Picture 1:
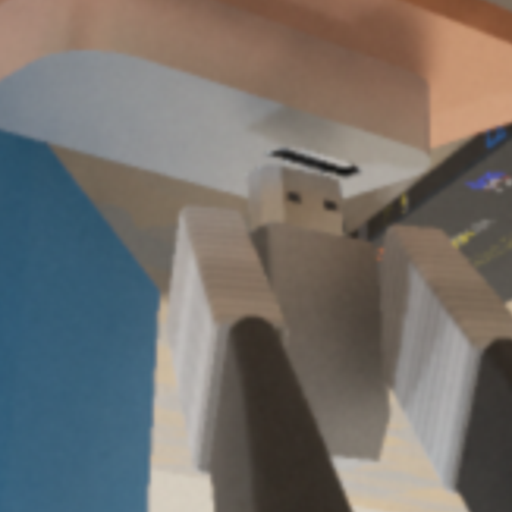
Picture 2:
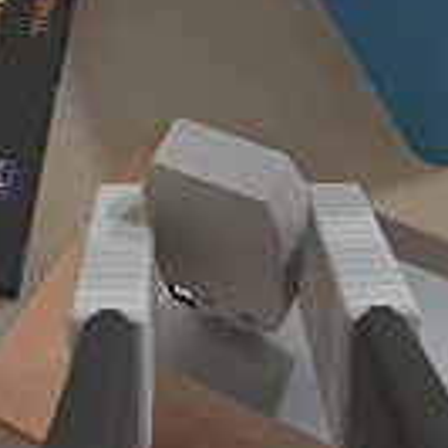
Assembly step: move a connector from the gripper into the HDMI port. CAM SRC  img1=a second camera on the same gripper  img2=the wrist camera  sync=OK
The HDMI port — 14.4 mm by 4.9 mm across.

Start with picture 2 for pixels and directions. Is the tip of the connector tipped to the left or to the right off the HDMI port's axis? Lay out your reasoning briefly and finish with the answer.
Tip at (235, 309)
30 mm back along its center line: (224, 194)
If it were straight, that would be at (242, 178)
The difference has a component of 17.5 px to the left
At about 8.43 px/mm, that's 17.5 / 8.43 = 2.1 mm
Its tail end leans asin(2.1 / 30) = 4° that way, so its tip points to the right
=> right
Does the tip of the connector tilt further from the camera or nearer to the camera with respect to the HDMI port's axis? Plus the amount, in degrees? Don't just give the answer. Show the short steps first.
If it were straight, the connector would be seen about 31° from end-on
It's seen about 27° from end-on
Its tail end leans 31 - 27 = 4° nearer to the camera, so its tip points further from the camera
=> 4 deg further
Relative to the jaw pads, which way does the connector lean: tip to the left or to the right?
right
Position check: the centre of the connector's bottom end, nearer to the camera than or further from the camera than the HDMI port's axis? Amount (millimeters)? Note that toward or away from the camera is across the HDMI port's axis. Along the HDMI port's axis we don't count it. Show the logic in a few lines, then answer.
Picture 2: tip at (235, 309), HDMI port at (209, 299)
Picture 1: tip at (299, 176), HDMI port at (318, 162)
Let g be the gap along the axis, d the offset away from picture 2's camera, and s the offset to the right in picture 2
s ≈ 3.7 mm
In picture 2 it looks -1.4 mm out along the axis: 0.52 g + 0.85 d - 0.02 s = -1.4
In picture 1 it looks 2.0 mm out along the axis: 0.95 g + 0.31 d - 0.09 s = 2.0
Solving: g = 3.7 mm, d = -3.8 mm
=> 3.8 mm nearer
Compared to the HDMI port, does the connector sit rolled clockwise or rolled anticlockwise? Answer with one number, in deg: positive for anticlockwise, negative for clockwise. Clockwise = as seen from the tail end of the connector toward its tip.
+2
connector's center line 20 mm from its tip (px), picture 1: (309, 322)
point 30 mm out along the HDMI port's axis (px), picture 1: (314, 381)
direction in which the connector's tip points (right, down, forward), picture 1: [-0.03, -0.93, 0.37]
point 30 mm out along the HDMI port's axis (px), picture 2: (211, 171)
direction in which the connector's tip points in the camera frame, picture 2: [0.09, 0.58, 0.81]
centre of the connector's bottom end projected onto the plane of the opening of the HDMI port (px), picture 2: (234, 323)
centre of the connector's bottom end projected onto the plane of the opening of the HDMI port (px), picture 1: (299, 150)
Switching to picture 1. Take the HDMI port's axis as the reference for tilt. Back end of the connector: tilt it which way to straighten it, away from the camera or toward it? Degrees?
Away from the camera, 3°
